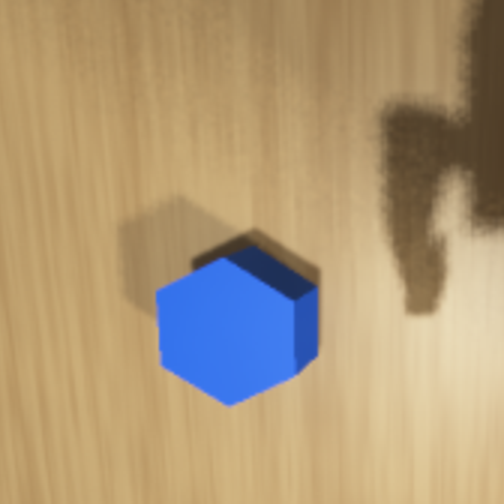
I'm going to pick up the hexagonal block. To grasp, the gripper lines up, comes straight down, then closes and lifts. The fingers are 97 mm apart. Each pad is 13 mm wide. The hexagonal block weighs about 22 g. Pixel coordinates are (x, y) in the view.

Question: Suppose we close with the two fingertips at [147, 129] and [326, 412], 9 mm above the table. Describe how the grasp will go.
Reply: It's held firmly, and lifts cleanly.
